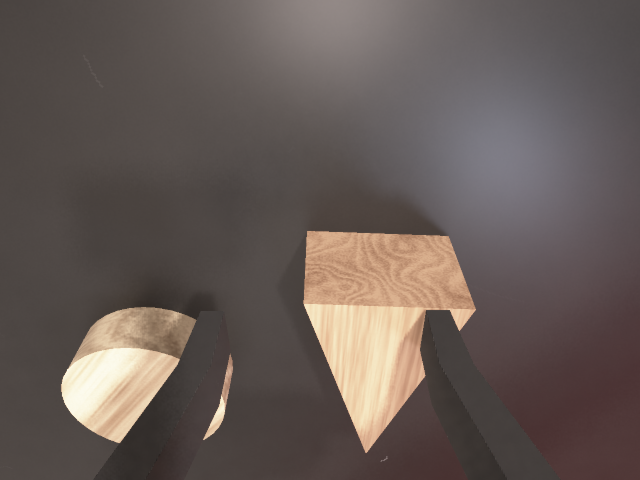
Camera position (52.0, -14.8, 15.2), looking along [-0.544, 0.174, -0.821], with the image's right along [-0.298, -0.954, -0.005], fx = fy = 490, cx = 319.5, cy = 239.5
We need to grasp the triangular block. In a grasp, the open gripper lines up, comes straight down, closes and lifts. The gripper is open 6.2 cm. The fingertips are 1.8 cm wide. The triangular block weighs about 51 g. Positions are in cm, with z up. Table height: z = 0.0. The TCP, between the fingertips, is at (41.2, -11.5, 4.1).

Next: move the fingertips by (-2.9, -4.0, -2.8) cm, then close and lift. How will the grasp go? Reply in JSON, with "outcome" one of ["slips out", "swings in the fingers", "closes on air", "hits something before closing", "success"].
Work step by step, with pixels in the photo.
Open fingertips: (366, 308) and (529, 307)
Their height above the table: 1.3 cm
Way in: a finger hits the triangular block at (351, 343).
Answer: {"outcome": "hits something before closing"}
